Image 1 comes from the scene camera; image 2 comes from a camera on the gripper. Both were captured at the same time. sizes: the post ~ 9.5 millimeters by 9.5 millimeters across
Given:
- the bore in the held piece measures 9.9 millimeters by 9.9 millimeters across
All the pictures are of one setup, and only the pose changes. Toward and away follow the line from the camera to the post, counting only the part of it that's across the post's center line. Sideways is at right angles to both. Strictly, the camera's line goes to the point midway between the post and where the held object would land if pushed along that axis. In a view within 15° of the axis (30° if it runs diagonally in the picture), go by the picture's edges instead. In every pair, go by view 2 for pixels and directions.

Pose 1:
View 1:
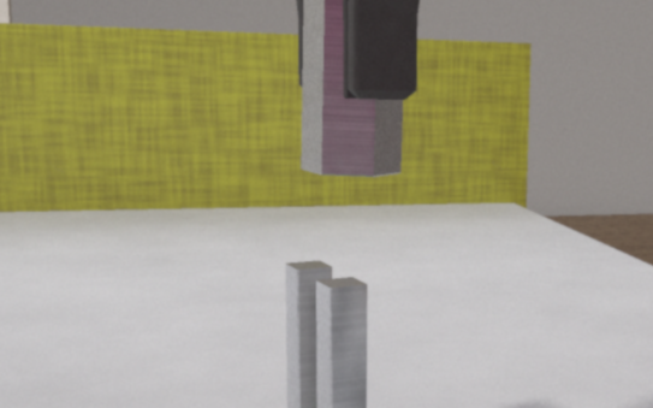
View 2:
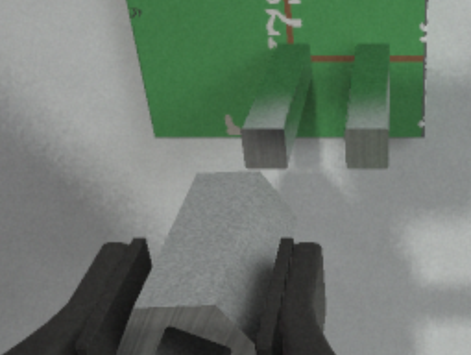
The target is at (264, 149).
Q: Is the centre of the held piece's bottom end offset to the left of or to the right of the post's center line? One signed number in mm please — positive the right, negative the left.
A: -0.5
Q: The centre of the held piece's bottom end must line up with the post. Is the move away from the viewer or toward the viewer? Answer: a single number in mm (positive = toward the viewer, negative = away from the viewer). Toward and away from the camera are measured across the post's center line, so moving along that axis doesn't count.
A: +2.3
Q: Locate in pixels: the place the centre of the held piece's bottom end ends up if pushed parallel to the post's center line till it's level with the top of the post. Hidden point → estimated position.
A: (259, 157)
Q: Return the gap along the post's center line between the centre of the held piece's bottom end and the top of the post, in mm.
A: 26.5

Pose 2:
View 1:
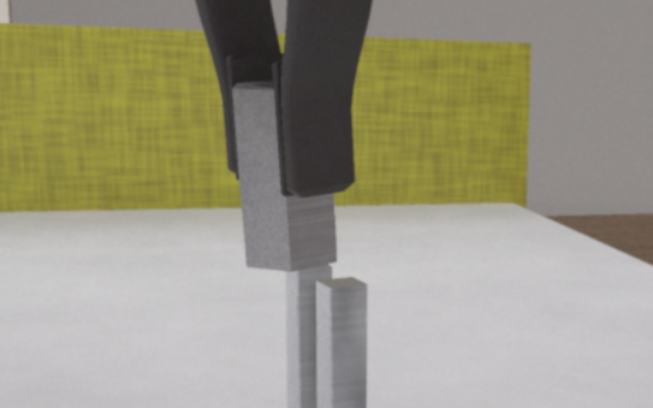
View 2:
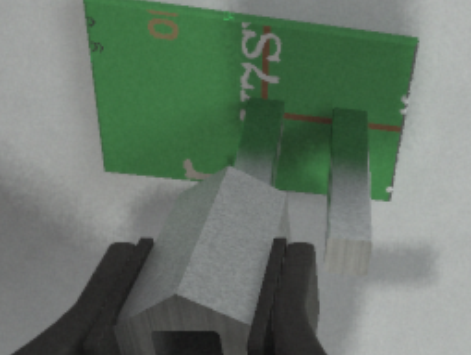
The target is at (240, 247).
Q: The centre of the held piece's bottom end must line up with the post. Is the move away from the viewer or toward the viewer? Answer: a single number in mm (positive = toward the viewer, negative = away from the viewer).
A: -11.6
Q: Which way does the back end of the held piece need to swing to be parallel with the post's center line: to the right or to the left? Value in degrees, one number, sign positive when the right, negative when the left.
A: +4
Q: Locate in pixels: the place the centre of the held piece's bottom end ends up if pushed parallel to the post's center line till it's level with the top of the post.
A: (241, 200)
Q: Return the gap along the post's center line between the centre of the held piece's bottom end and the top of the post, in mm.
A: 6.7

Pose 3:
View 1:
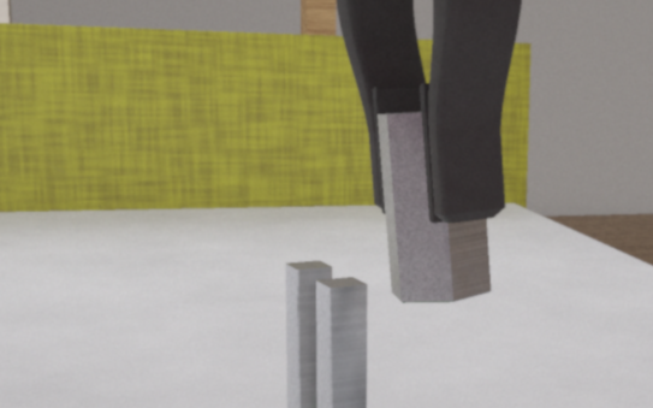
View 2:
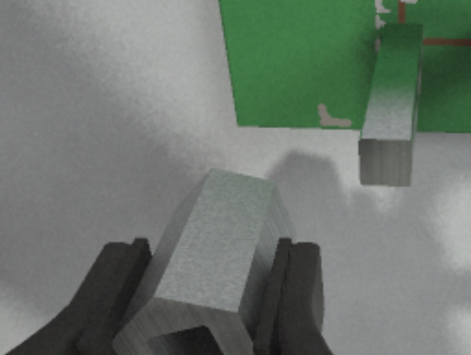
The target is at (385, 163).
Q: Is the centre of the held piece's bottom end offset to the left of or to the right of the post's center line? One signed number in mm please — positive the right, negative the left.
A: -23.0
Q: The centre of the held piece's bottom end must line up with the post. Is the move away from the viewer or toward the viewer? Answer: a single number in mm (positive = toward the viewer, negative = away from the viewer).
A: +20.3
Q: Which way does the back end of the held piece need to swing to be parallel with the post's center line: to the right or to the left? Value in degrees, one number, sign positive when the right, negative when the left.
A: -3
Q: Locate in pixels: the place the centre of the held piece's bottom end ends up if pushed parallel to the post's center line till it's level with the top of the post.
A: (240, 213)
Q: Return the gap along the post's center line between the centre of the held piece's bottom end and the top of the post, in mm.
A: 2.1

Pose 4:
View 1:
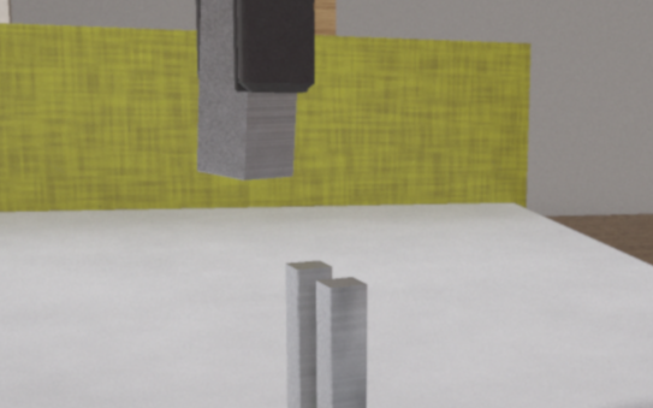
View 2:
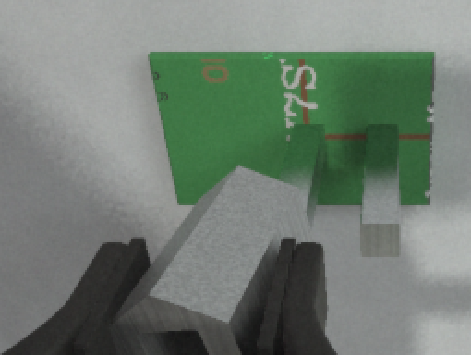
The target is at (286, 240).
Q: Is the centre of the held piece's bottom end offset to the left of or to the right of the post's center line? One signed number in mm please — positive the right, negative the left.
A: -6.9
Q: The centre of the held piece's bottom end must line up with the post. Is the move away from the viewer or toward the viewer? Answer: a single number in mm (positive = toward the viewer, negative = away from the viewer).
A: -21.1
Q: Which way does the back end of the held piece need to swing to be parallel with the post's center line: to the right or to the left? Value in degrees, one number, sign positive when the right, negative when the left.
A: +8
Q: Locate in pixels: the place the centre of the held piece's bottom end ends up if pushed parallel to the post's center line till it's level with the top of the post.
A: (277, 155)
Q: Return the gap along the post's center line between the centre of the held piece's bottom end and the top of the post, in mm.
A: 28.0

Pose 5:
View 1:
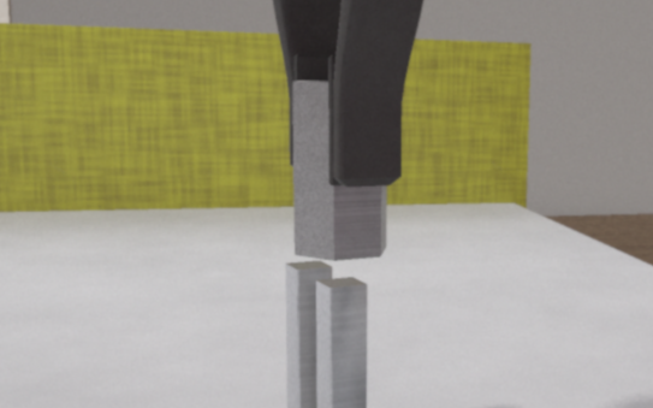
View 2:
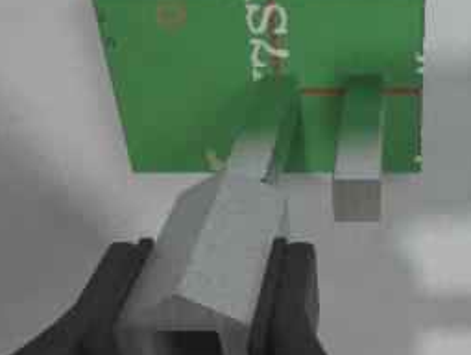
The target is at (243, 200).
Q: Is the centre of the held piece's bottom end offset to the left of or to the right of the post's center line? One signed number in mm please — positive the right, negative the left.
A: 0.0
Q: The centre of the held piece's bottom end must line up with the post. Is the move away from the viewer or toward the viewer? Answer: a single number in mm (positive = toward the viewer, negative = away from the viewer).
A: 0.0
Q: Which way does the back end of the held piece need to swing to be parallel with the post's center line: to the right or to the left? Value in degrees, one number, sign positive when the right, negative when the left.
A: 0
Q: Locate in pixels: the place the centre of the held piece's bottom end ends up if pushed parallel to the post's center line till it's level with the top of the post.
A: (243, 200)
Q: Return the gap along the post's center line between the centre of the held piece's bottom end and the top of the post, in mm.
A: 7.3
